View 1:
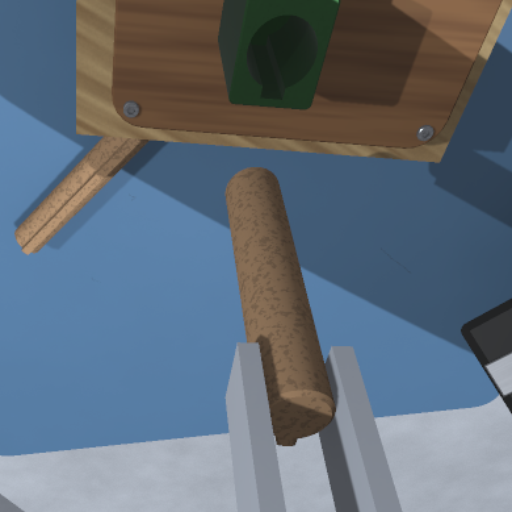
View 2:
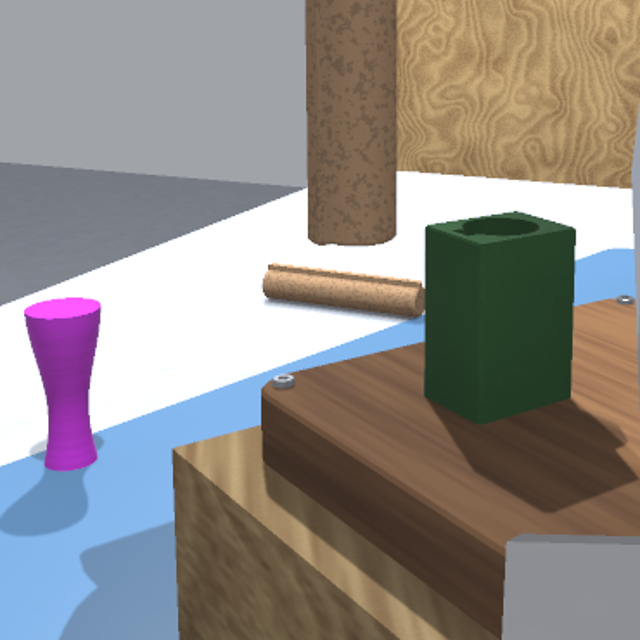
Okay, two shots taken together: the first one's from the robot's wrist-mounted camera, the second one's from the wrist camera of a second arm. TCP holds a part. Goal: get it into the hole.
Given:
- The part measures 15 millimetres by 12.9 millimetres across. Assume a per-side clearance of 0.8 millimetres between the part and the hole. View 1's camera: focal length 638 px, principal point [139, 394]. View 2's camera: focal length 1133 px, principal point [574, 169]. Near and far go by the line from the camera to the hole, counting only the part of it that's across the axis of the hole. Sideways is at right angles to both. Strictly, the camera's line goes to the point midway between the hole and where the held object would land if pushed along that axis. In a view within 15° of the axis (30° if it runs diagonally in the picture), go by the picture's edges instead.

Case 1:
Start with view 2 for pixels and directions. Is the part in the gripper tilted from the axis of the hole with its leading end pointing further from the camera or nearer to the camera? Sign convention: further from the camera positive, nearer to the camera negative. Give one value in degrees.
0
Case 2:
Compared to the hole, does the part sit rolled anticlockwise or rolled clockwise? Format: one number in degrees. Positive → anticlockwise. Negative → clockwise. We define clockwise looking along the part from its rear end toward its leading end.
+2
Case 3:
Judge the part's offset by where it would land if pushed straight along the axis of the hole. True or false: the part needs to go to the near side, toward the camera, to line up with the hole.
False
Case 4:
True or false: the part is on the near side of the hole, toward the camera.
True
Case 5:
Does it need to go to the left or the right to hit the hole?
right
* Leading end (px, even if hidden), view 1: [251, 190]
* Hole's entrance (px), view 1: [281, 53]
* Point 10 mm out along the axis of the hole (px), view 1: [289, 74]
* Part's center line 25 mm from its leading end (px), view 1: [264, 253]
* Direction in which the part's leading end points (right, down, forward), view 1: [0.01, -0.76, 0.66]
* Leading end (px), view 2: [358, 238]
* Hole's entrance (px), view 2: [500, 226]
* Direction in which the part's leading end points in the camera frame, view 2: [-0.03, 0.98, 0.18]
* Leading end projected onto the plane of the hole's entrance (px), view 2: [358, 249]
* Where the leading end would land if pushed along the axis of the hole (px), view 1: [251, 185]
